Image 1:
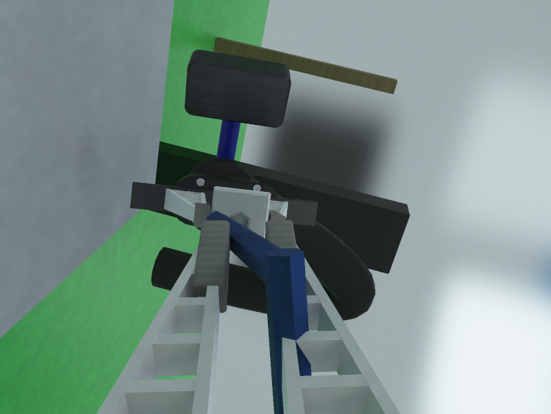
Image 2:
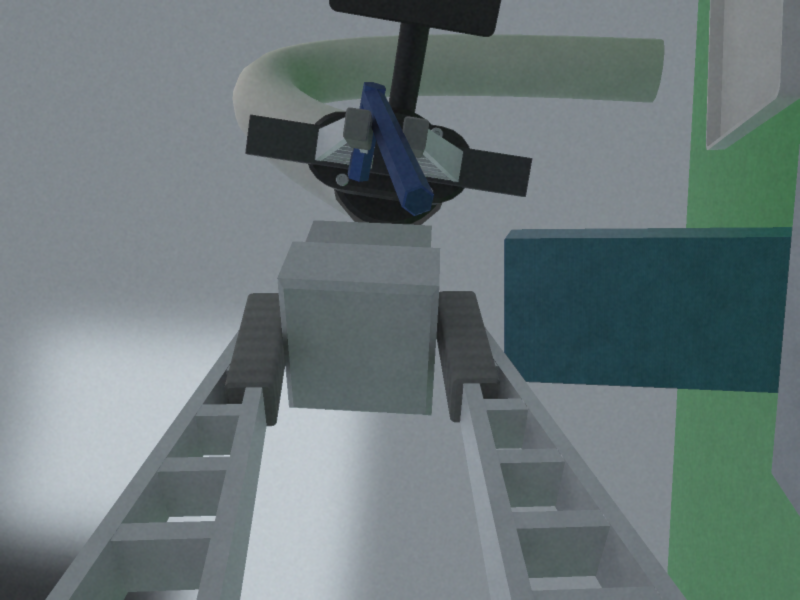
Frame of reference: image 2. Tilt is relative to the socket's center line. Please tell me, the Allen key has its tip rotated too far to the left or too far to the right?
Too far to the right.

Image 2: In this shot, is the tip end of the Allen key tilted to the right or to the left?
It's tilted to the right.

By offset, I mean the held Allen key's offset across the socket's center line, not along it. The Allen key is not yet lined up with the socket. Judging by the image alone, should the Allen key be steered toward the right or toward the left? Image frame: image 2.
Toward the left

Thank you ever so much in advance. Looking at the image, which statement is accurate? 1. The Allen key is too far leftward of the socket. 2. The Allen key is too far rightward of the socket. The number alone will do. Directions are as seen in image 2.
2

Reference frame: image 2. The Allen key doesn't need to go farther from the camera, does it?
Yes, it does.

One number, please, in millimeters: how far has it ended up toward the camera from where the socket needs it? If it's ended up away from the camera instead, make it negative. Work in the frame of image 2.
+3.9 mm

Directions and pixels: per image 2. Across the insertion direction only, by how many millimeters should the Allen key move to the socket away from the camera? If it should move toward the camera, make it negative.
+3.9 mm
